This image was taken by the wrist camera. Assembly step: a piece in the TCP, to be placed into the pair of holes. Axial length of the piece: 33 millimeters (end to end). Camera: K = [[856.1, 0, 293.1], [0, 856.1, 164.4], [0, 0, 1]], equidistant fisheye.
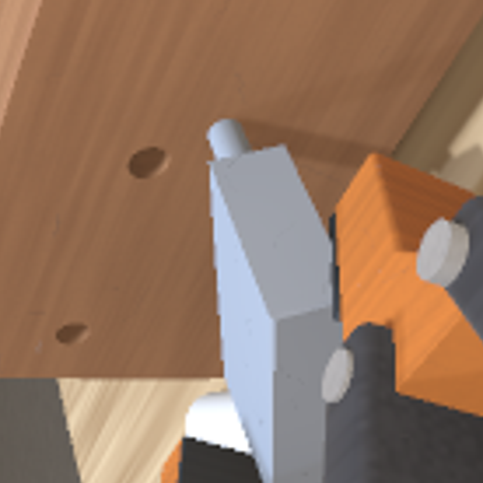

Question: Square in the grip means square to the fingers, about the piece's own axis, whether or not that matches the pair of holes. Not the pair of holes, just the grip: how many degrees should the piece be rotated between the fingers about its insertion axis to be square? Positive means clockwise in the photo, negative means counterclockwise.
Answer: 26°
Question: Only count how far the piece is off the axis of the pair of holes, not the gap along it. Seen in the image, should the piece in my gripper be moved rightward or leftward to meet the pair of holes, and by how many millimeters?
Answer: Leftward, 18.2 mm
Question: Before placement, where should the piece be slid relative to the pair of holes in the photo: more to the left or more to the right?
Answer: It should be slid more to the left.
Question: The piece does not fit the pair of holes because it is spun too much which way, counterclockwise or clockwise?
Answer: counterclockwise
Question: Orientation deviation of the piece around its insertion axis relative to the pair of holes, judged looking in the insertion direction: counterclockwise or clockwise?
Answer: counterclockwise
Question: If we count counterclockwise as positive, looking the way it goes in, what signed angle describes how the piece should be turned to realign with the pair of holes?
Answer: -26°
